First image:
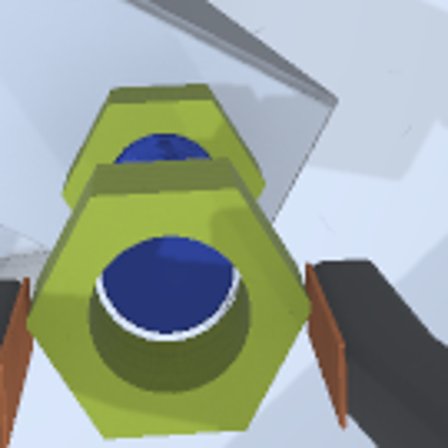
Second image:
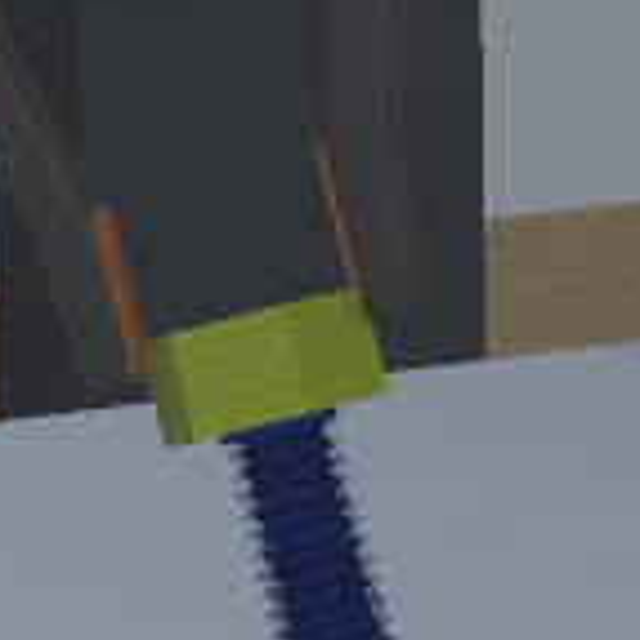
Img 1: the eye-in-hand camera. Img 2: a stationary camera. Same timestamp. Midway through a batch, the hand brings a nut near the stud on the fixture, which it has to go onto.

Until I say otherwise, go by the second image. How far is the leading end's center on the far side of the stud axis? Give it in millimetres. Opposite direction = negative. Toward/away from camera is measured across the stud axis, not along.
0.0
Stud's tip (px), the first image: [167, 270]
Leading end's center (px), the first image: [167, 270]
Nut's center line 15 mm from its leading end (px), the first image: [169, 309]
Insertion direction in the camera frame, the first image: [-0.05, -0.13, 0.99]
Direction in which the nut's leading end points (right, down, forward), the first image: [-0.05, -0.13, 0.99]
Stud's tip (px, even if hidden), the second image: [277, 421]
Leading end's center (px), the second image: [276, 420]
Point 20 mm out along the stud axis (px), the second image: [244, 297]
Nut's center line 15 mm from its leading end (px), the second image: [252, 327]
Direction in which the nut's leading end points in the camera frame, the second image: [0.25, 0.97, -0.03]
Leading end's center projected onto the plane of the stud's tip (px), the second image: [277, 421]
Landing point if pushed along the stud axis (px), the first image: [167, 270]
